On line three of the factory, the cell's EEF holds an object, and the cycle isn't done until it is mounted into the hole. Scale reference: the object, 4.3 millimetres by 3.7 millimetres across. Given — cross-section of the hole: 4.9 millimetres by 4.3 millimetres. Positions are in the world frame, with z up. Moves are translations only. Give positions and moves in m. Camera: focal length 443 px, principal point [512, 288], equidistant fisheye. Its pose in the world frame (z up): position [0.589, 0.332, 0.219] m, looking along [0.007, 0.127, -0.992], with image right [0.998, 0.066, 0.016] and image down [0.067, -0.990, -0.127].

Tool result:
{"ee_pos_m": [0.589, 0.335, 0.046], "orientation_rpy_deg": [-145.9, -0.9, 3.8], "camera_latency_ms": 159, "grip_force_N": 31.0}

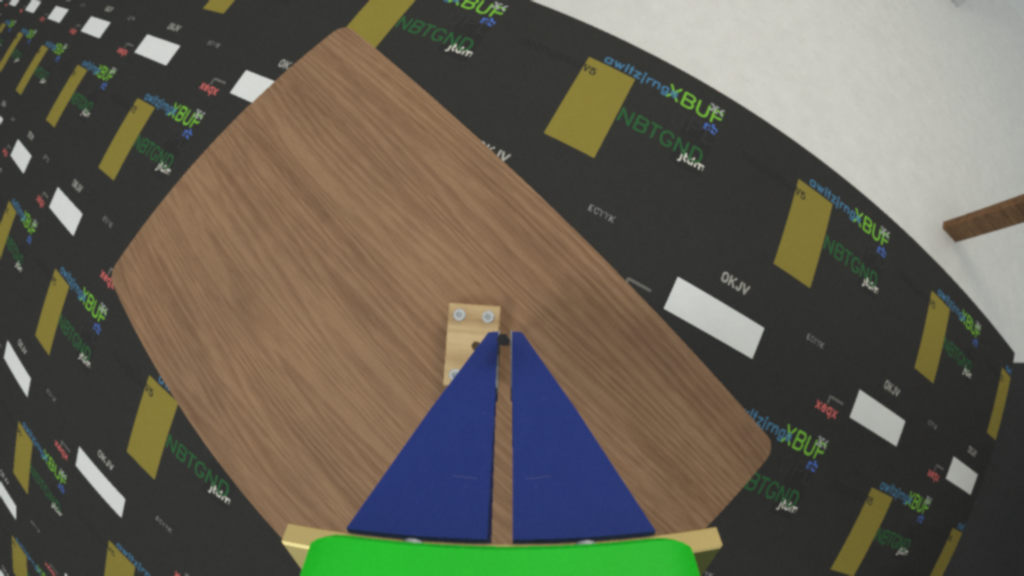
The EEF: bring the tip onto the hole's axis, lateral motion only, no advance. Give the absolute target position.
[0.575, 0.332, 0.046]
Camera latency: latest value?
159 ms
